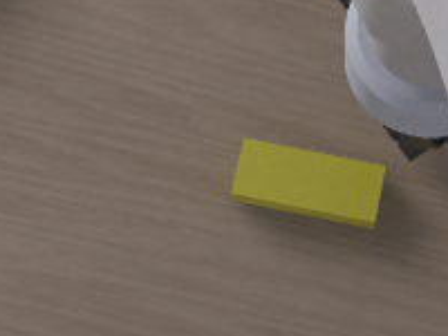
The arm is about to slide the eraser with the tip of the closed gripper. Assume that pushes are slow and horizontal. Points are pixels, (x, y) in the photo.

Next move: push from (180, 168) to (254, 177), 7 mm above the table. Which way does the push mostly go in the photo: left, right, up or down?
right

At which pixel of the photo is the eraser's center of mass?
(308, 183)

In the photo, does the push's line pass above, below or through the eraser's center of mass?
Through it

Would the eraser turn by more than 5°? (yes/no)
no
